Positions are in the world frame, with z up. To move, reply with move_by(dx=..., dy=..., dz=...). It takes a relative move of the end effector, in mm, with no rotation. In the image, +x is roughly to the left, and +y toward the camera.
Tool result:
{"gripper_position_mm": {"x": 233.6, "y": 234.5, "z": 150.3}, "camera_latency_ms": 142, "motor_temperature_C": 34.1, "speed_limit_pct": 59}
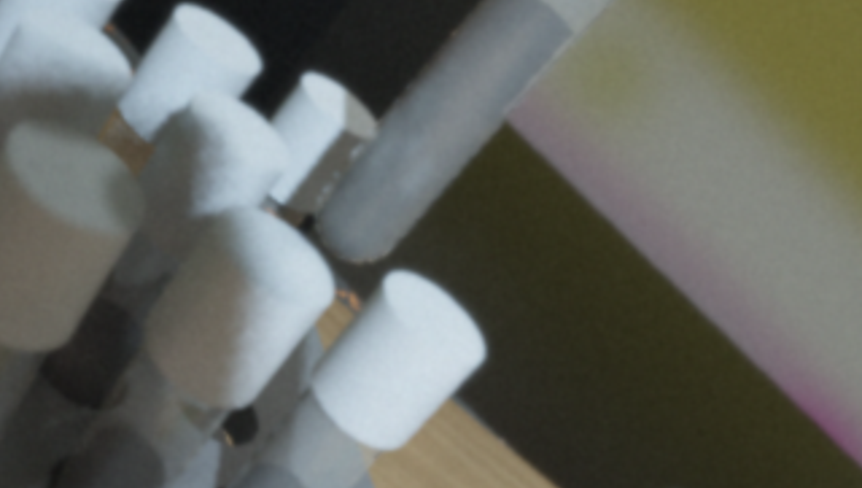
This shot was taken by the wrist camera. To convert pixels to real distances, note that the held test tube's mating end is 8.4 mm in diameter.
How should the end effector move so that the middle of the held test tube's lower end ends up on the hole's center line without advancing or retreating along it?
move_by(dx=-0.4, dy=-0.4, dz=0.0)
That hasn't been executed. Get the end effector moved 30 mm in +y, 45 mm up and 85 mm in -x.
move_by(dx=-85.0, dy=30.0, dz=45.0)
